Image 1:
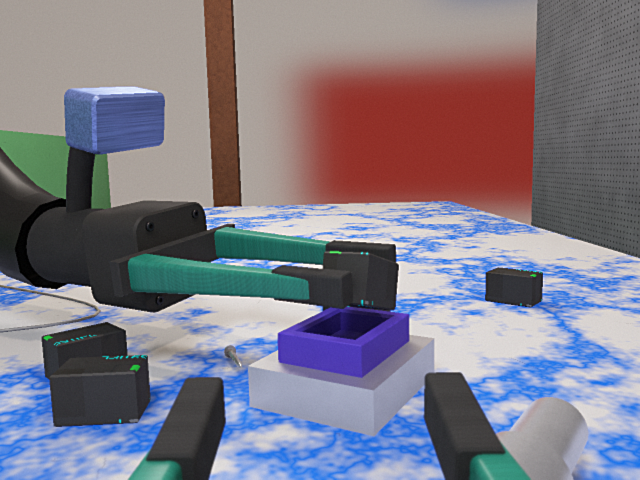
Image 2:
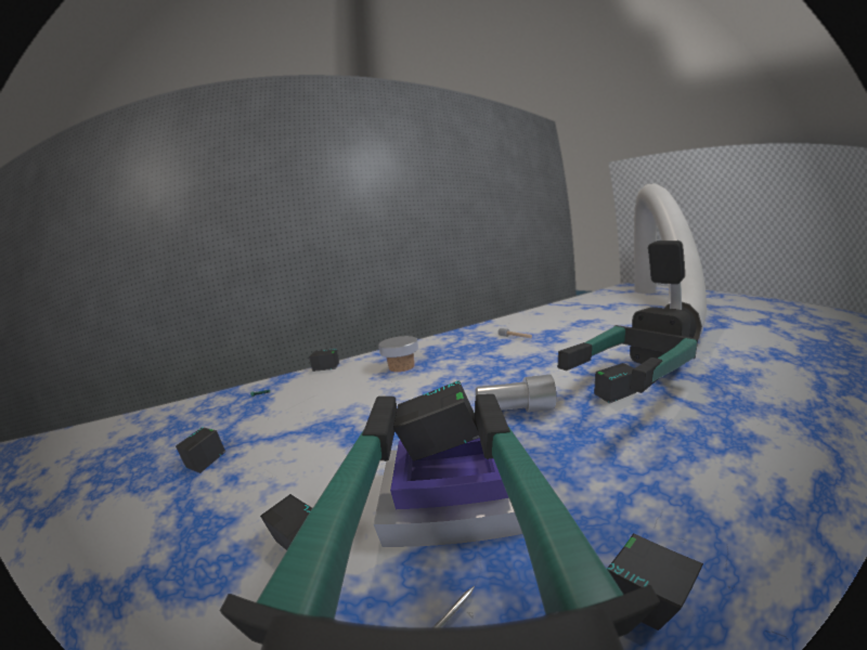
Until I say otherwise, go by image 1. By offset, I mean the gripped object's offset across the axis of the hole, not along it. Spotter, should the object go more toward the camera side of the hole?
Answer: No
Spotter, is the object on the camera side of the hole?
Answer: Yes
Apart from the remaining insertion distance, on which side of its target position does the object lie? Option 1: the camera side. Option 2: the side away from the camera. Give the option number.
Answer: 1
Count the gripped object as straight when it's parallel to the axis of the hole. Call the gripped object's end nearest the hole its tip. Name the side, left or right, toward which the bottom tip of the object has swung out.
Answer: left
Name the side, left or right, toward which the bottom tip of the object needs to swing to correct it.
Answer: right
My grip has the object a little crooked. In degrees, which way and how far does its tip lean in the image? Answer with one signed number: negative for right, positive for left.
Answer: 6°
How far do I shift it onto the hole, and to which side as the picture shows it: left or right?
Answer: 5.5 mm to the left
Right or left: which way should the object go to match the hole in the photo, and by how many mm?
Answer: Left, 5.5 mm
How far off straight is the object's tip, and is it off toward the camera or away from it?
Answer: 16°, toward the camera
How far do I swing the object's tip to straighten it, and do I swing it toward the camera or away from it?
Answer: 16°, away from the camera
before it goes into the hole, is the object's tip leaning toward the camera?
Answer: yes
